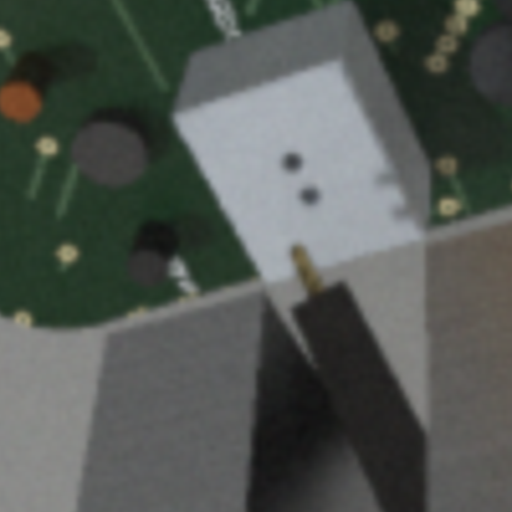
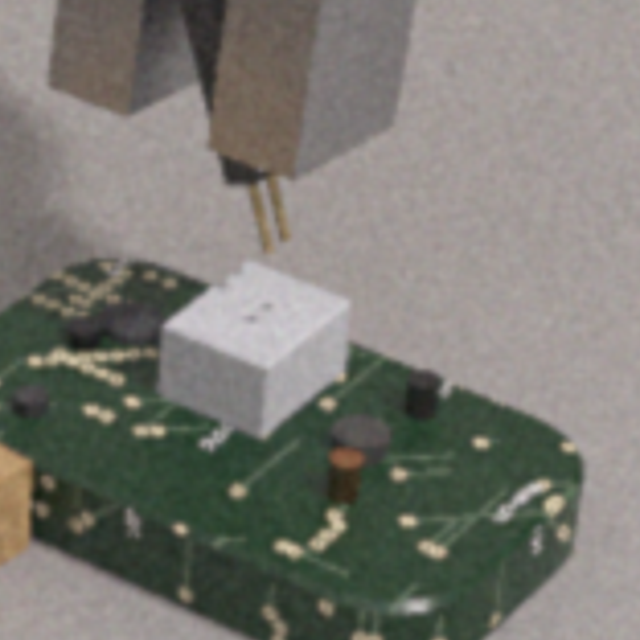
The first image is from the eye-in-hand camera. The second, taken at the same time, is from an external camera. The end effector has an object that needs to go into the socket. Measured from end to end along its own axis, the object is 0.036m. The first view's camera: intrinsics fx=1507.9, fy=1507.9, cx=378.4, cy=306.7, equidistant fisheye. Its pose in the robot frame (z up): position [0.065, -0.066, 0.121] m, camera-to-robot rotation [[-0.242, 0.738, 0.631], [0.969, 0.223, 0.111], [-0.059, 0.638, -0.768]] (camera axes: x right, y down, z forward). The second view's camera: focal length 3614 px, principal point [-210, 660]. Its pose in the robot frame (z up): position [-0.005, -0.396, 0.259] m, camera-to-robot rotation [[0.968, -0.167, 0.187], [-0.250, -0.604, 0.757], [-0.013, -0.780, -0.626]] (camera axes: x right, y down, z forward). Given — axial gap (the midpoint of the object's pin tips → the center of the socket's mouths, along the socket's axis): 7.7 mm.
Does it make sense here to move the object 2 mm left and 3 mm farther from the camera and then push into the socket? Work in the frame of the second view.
No. That move goes the wrong way. Tilt the object's back end 17.3° right and 12.1° closer to the camera, pivoting on its tip. Shift the object 2 mm left and 3 mm closer to the camera. Then slide it straight in.

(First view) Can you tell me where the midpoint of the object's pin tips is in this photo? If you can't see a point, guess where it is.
[305, 268]

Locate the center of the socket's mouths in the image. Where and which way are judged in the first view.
[301, 180]

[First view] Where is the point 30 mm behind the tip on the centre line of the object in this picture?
[425, 509]

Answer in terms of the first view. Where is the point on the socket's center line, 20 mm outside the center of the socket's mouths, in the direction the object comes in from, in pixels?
[273, 343]

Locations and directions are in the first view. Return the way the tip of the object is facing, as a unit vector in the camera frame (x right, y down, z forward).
[-0.28, -0.52, 0.81]

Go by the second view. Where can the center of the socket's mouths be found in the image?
[257, 311]

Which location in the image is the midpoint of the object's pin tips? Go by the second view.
[277, 245]

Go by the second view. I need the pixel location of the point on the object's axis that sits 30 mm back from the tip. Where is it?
[218, 3]

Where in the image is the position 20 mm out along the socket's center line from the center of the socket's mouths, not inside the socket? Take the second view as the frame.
[269, 165]

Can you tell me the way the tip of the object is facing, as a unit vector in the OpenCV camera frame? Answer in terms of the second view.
[0.28, 0.88, 0.39]

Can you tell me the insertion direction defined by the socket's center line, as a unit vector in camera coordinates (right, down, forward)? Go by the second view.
[0.01, 0.78, 0.63]

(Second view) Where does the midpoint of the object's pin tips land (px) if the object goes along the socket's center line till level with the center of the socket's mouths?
[272, 300]

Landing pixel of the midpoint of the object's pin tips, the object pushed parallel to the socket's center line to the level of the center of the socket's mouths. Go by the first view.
[315, 209]

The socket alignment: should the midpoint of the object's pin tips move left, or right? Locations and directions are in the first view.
Left
